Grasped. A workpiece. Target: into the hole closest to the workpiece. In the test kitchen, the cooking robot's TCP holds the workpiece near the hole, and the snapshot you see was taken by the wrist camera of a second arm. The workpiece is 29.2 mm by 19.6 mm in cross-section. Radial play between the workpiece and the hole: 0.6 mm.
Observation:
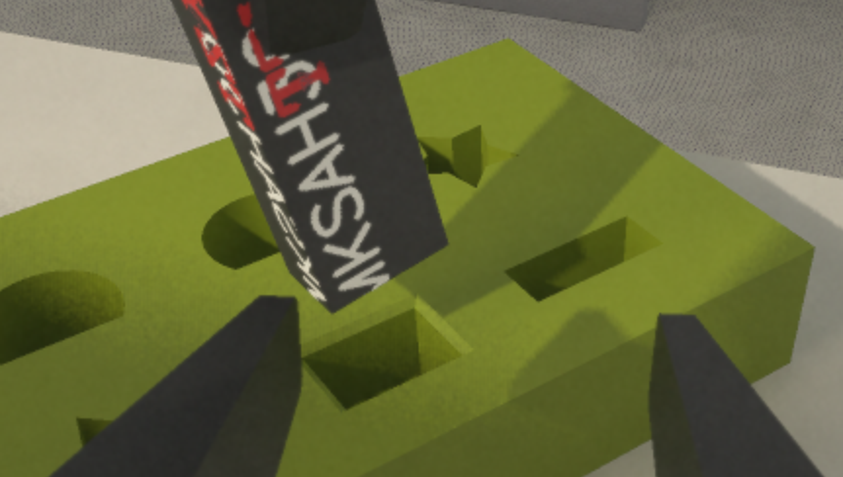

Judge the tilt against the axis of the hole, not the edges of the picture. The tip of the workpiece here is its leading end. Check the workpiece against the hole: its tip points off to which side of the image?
Right
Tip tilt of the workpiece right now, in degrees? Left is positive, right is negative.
-11°
